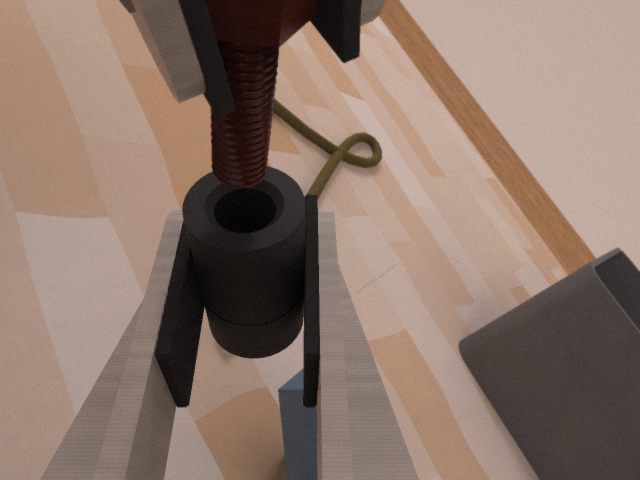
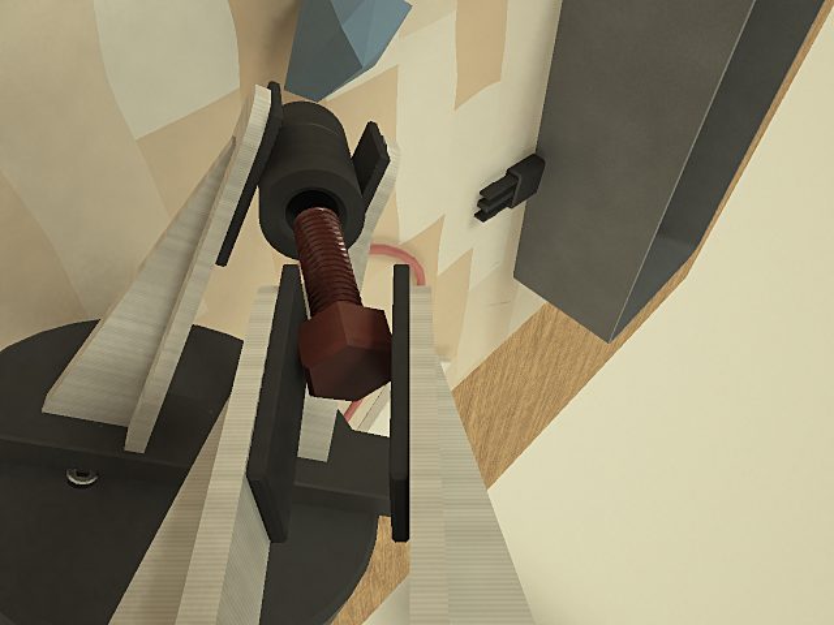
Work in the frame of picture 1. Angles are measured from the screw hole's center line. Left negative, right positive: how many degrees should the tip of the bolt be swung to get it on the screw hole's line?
6.0°
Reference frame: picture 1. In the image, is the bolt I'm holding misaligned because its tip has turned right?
No
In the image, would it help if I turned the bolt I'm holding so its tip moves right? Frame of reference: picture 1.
Yes
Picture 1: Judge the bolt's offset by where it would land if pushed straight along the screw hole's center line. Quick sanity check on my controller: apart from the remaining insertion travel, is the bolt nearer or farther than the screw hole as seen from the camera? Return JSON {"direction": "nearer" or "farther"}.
{"direction": "farther"}
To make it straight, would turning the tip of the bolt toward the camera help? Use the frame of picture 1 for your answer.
Yes
